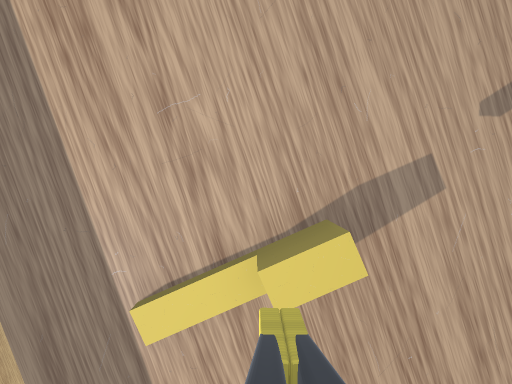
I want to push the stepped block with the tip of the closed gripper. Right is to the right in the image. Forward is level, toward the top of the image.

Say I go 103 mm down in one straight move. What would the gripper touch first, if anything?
The stepped block
